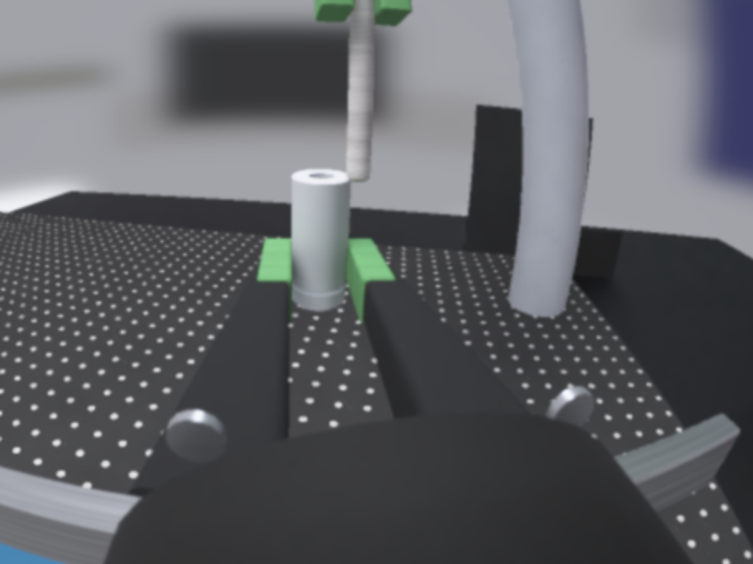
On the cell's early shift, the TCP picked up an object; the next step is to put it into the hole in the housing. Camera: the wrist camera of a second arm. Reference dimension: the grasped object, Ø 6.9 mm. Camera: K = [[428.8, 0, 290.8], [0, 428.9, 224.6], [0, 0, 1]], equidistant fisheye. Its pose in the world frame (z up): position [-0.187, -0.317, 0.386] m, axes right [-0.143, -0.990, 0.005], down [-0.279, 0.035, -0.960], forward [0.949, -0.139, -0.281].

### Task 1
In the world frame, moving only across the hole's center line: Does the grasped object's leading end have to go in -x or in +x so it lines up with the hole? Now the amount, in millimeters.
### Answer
+x, 8 mm
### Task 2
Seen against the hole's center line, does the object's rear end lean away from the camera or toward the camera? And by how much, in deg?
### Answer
0.0 deg
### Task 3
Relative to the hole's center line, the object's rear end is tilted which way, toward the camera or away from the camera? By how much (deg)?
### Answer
0.0 deg
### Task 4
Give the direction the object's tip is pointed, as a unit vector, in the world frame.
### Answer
[0.06, -0.01, -1.00]
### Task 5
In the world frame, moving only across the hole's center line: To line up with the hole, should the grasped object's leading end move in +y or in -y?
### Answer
+y
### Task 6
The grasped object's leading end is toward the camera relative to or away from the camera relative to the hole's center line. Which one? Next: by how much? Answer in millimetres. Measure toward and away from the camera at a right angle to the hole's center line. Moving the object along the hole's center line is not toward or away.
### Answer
Toward, 5 mm
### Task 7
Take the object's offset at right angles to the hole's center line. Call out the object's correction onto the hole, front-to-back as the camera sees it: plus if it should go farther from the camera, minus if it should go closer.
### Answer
+5 mm
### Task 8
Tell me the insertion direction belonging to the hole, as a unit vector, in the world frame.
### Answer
[0.06, -0.01, -1.00]
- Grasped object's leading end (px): (357, 180)
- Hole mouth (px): (321, 175)
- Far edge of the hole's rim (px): (322, 172)
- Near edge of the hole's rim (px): (320, 178)
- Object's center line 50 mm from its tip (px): (362, 5)
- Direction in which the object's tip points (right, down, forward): [0.00, 0.94, 0.34]
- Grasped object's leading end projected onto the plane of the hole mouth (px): (357, 181)
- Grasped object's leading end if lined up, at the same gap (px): (321, 175)
